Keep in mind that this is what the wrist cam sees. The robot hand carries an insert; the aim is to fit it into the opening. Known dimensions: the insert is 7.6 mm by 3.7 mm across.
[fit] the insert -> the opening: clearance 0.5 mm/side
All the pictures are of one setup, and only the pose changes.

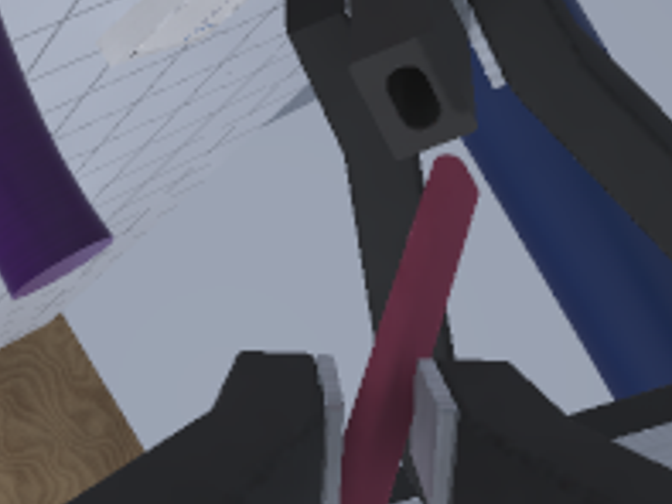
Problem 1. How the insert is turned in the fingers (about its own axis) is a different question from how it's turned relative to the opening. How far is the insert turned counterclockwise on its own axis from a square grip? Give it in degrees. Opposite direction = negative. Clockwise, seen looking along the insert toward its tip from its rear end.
32
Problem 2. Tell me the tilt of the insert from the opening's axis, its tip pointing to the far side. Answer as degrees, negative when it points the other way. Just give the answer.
-9
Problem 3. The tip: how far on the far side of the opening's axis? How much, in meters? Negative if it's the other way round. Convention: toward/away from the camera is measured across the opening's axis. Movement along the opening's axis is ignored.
0.0050
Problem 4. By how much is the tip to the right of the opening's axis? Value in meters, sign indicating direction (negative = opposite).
0.0043
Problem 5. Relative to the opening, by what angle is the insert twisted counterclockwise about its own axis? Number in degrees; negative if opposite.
2
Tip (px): (456, 178)
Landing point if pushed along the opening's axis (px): (452, 131)
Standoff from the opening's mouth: 0.0098 m

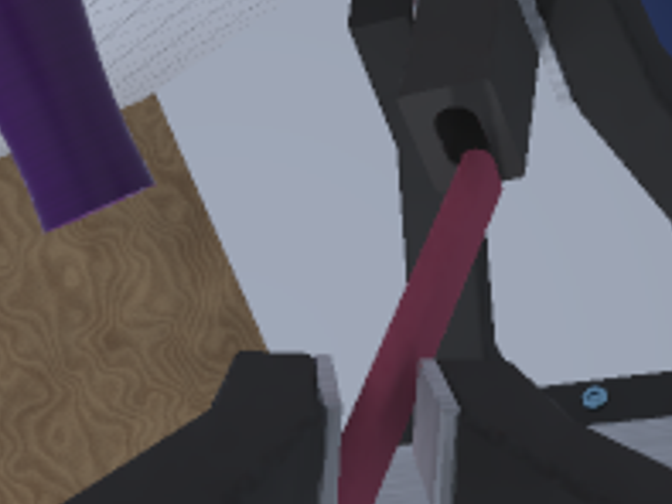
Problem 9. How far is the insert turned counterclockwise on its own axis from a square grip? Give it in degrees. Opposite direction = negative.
22
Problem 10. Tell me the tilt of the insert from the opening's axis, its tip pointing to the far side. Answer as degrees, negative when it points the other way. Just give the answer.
-6
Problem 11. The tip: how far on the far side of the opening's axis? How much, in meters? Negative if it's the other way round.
0.0041
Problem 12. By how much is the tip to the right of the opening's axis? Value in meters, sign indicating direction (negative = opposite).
0.0029
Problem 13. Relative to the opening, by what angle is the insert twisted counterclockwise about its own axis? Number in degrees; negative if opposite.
-5
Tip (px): (482, 173)
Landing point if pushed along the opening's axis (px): (483, 169)
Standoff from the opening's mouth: 0.0008 m

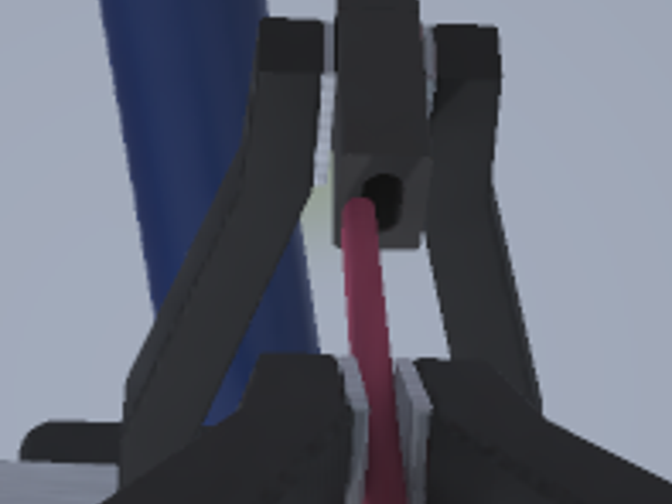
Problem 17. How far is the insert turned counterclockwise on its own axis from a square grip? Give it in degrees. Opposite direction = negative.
0
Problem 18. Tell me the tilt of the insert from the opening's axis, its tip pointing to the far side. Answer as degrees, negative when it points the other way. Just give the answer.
9
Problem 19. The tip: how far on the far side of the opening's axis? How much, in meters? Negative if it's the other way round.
0.0017
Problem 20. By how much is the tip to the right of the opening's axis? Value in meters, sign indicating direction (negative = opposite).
-0.0029
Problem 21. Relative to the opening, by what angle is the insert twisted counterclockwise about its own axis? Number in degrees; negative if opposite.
0
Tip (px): (357, 224)
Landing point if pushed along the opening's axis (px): (357, 215)
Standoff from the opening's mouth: 0.0016 m

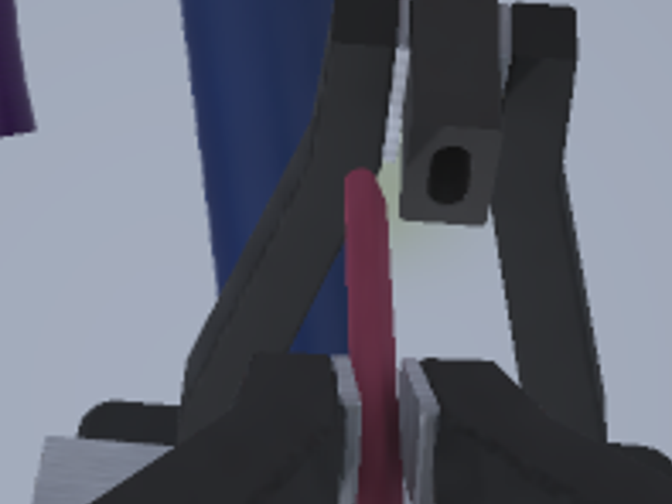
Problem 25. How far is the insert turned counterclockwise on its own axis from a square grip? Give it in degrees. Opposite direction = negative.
23
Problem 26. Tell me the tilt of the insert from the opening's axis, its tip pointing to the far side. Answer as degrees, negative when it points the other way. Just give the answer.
0
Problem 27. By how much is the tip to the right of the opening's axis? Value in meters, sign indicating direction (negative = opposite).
-0.0097
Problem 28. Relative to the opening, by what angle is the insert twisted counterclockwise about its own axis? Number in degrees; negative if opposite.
23
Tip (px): (365, 194)
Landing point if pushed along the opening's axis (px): (367, 172)
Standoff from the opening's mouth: 0.0041 m

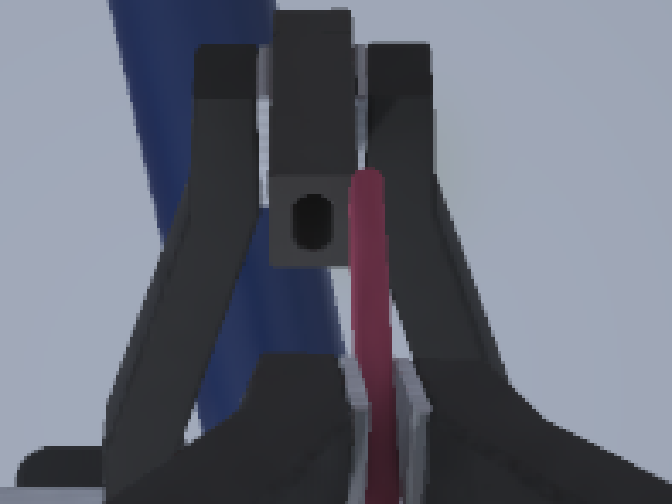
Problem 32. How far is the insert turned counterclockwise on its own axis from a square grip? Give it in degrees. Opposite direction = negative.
0
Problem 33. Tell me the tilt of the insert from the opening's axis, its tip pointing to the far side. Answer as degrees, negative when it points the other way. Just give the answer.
1
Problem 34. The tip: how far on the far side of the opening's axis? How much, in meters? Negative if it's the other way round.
-0.0060
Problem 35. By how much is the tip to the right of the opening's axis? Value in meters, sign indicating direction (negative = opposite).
0.0063
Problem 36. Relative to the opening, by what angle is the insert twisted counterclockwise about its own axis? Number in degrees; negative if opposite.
-3
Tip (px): (365, 194)
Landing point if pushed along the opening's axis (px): (365, 182)
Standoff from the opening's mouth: 0.0021 m

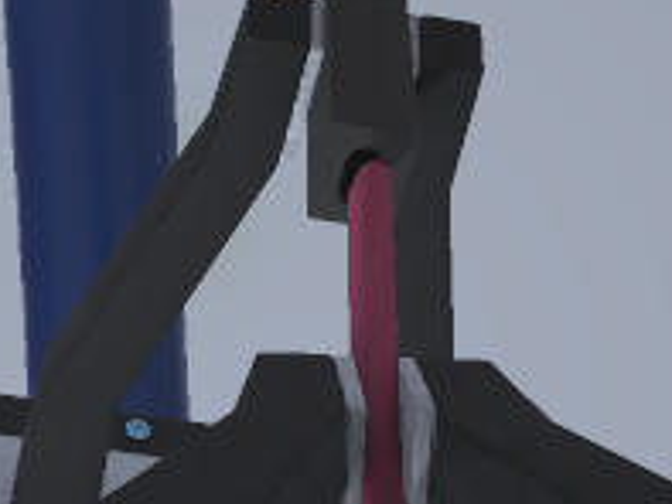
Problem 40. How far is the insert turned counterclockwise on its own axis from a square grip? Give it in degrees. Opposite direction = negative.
-13
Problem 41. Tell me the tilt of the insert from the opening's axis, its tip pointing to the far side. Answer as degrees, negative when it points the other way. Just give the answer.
-2
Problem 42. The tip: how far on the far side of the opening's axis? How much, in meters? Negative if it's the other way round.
-0.0023
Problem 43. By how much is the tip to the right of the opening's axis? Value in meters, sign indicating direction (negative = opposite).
0.0007
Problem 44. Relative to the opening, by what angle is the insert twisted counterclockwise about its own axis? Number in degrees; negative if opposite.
-4
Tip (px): (368, 186)
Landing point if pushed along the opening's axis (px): (367, 162)
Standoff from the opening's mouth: 0.0046 m

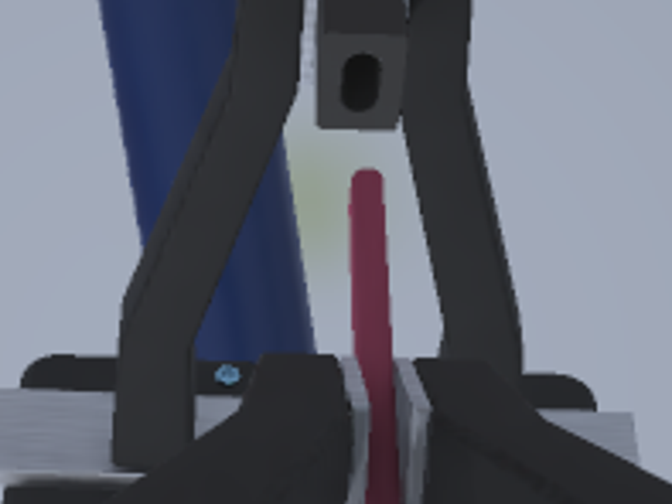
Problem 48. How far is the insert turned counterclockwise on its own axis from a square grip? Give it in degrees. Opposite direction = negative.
0
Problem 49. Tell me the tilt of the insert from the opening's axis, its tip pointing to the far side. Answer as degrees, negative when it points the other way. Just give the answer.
0
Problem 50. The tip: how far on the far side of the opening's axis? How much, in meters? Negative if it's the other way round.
0.0000
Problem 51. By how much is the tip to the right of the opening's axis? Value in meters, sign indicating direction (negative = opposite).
0.0000
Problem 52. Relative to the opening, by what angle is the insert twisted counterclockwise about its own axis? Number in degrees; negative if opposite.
0
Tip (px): (365, 194)
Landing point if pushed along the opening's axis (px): (361, 83)
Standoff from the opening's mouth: 0.0224 m

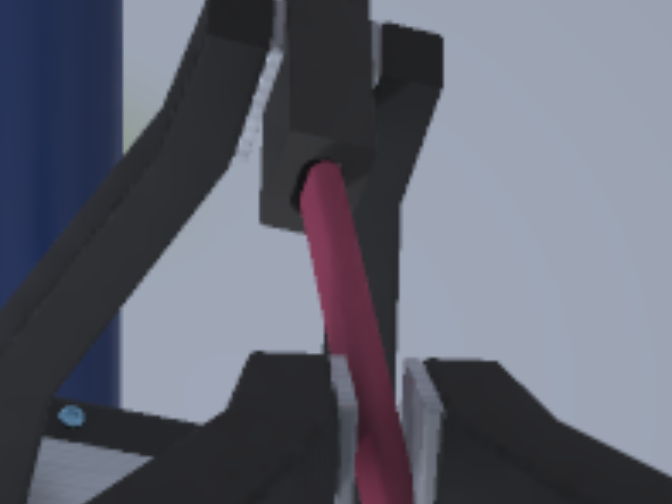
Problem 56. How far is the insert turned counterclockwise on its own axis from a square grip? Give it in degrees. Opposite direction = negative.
-13
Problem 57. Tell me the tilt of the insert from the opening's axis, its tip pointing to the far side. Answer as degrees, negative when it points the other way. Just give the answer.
-2
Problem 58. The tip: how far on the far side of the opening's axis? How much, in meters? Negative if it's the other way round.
-0.0014
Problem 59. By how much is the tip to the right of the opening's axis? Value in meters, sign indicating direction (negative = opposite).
0.0004
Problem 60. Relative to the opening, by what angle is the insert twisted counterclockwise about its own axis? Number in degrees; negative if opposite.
0
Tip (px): (320, 187)
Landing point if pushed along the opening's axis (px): (320, 178)
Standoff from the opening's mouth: 0.0016 m
